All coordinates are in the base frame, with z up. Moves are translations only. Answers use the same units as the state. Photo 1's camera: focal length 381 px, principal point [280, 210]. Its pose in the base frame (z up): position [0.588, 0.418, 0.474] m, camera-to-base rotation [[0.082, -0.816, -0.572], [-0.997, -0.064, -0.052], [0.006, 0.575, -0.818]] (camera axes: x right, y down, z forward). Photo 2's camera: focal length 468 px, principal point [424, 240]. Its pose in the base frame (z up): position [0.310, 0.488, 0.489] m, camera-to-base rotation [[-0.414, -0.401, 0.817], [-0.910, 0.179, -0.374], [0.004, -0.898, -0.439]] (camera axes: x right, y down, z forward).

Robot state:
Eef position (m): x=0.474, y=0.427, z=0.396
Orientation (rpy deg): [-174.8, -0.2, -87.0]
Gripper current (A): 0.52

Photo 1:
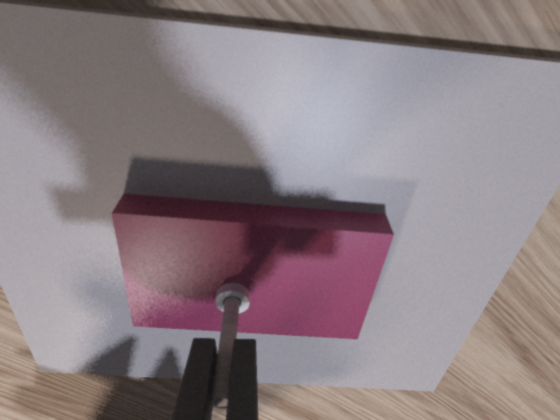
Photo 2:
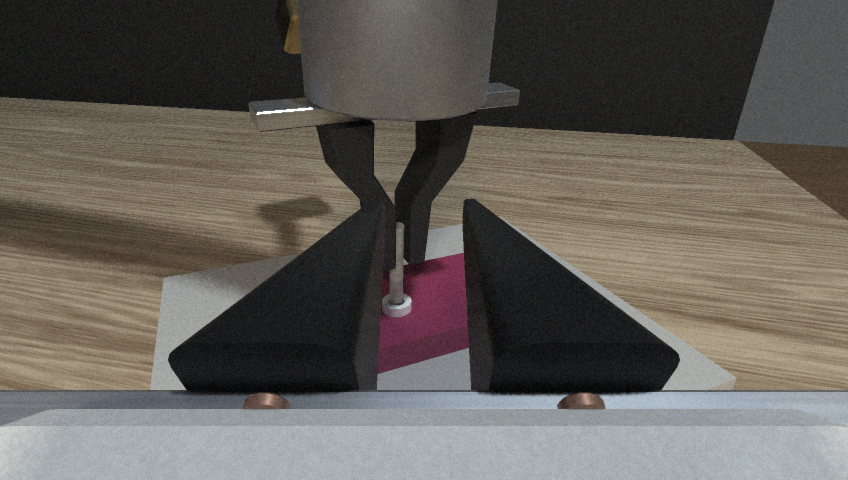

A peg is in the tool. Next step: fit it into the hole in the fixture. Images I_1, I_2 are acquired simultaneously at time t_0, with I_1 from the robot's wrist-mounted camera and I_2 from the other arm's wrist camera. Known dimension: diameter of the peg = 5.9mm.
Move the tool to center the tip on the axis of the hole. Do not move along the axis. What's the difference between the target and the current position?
x=-0.001, y=0.000, z=0.000
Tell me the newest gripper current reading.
0.52 A
